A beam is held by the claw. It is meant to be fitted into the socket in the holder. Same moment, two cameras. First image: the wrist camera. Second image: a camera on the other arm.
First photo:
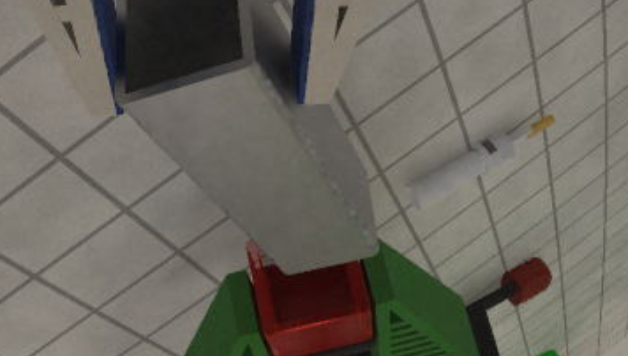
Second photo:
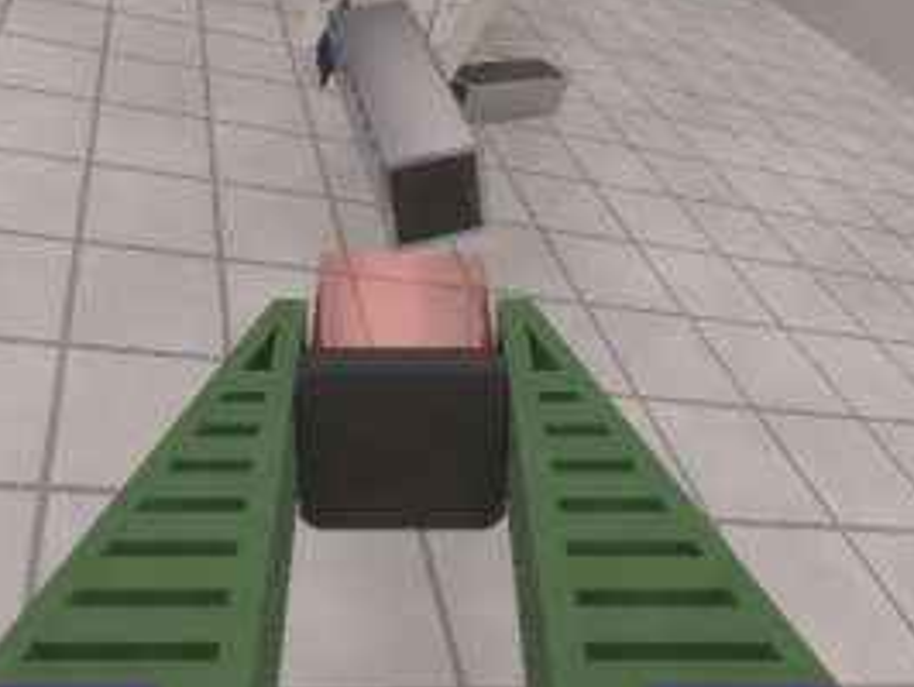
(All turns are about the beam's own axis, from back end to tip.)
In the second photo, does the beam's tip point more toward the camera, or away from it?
toward
